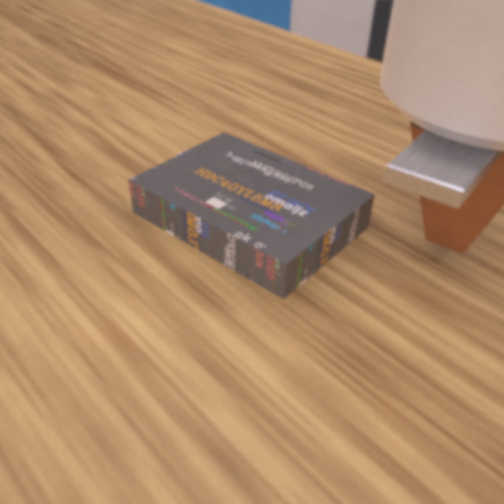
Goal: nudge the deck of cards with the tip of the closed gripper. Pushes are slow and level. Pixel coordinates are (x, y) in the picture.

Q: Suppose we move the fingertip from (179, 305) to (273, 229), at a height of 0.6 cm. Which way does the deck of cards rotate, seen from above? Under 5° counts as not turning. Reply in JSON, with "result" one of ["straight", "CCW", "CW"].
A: {"result": "CCW"}
